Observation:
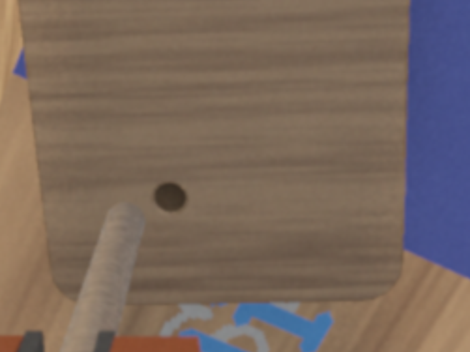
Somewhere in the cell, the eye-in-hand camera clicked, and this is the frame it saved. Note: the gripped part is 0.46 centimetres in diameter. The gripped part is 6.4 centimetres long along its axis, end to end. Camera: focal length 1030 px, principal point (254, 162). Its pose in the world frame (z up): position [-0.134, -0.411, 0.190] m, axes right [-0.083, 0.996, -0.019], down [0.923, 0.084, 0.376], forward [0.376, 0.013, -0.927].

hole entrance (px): (169, 198)
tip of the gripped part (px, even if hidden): (126, 218)
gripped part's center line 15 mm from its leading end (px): (109, 274)
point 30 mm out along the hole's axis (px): (147, 295)
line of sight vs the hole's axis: 25°
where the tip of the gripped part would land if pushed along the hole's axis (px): (156, 123)
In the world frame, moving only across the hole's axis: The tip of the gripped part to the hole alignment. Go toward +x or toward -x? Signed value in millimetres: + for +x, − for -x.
12.1
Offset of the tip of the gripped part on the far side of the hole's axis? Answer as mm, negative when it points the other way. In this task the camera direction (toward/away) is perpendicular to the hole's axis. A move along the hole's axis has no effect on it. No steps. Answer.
-11.4
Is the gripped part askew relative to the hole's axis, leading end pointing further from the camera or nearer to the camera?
further
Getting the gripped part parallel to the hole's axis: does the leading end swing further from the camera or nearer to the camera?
nearer
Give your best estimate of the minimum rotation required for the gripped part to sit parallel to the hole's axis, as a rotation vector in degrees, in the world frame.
[1, 2, 0]
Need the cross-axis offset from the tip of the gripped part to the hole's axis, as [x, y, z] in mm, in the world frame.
[12.1, 2.6, 0.0]
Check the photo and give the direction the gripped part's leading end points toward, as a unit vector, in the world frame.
[0.03, -0.01, -1.00]
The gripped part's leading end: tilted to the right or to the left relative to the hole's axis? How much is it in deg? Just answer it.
0°
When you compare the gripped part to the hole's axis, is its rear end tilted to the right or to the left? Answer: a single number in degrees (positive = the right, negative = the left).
0
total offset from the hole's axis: 12.4 mm
